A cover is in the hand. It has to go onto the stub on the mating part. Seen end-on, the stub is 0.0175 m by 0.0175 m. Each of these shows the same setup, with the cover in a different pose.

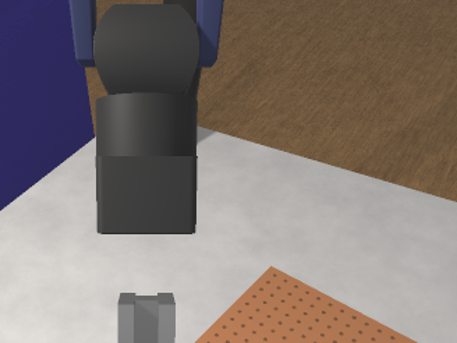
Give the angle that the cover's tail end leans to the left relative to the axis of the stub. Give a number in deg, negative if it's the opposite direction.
0

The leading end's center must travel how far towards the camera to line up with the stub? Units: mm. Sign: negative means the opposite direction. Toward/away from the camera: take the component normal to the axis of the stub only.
0.0

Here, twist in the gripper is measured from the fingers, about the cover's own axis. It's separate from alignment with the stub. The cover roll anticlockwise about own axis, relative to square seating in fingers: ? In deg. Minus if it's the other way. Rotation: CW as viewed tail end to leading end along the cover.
0

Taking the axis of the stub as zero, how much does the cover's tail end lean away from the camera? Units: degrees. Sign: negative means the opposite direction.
0

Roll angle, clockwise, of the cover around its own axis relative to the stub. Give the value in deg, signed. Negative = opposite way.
0

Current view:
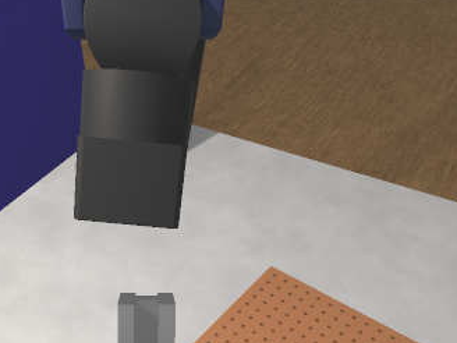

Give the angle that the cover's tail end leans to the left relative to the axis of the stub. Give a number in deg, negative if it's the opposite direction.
-5

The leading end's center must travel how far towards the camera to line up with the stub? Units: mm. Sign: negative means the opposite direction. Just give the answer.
-8.1

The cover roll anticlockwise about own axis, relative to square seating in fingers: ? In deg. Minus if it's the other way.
0

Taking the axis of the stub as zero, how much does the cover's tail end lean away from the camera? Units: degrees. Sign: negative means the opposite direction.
-6

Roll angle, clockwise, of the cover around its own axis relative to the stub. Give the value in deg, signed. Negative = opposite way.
0

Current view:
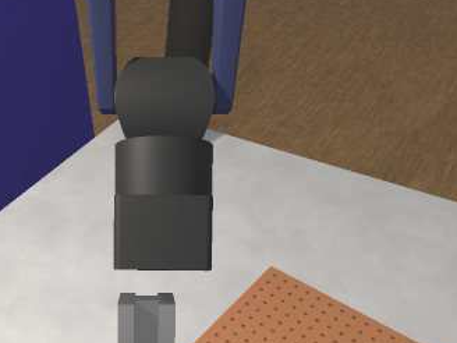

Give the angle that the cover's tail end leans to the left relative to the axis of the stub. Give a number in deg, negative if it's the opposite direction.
0

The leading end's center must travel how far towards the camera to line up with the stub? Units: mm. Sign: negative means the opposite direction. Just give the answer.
-0.9

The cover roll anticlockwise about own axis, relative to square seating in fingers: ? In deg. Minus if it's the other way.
-2

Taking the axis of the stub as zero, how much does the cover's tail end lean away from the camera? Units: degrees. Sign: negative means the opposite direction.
7

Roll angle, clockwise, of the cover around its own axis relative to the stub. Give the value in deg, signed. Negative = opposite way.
2

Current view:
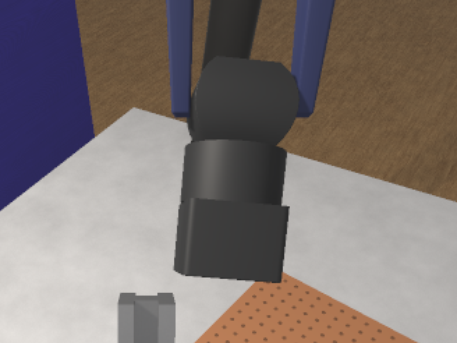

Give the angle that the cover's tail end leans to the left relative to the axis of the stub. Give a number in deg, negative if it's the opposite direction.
-4

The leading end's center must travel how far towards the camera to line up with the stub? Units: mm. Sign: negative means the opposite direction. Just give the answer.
-3.9

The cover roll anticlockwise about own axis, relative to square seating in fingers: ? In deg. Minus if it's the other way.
5

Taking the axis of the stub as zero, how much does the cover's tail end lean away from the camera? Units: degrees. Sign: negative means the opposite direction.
7

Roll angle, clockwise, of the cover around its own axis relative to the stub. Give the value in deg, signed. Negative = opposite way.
-2

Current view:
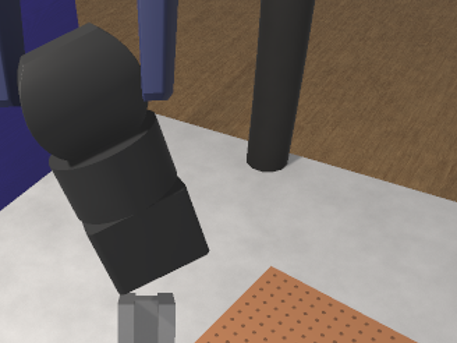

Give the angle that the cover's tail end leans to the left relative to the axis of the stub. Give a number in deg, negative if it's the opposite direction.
21

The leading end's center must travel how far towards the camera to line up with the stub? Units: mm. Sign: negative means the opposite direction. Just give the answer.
-6.2

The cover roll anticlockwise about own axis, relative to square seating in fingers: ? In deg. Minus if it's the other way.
28

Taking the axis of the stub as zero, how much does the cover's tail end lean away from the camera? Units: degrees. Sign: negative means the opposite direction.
-27

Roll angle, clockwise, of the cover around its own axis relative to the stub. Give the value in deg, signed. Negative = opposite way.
-10

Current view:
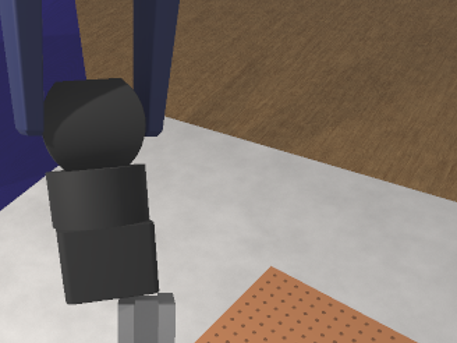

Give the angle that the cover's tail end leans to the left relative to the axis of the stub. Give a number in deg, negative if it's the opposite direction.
5

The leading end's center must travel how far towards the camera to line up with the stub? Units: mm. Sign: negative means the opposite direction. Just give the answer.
3.0

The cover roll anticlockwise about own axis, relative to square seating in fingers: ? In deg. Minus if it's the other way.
-17

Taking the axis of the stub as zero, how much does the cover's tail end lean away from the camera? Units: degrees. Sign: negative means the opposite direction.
-4

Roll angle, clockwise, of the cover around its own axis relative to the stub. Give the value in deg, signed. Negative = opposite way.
-11

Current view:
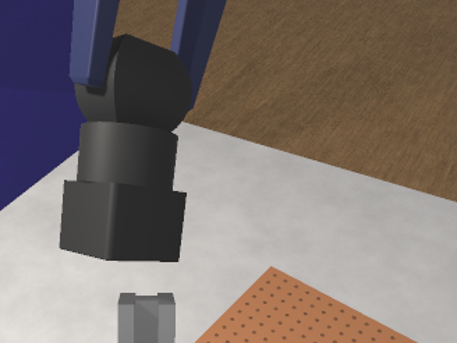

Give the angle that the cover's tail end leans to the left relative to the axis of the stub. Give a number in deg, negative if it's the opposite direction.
-6

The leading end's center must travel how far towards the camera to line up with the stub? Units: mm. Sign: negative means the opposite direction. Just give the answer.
1.0

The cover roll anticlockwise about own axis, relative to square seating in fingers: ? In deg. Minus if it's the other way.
0

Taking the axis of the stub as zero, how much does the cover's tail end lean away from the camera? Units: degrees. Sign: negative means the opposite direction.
2

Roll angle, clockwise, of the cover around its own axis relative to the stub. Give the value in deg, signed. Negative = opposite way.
-39

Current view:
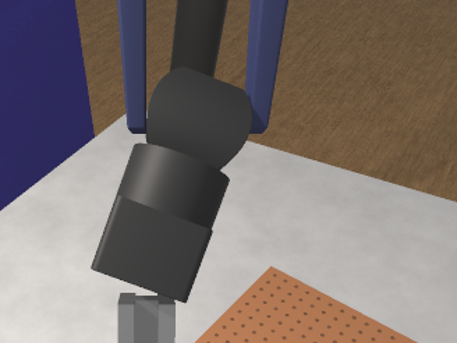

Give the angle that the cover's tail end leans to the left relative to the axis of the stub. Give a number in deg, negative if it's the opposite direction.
-20

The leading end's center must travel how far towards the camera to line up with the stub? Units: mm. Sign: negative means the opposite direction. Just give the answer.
-7.9

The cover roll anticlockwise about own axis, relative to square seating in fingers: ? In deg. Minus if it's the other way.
1

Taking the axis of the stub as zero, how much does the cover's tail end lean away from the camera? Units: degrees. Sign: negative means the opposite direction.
7

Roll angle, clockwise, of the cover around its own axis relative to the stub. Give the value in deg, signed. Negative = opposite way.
0
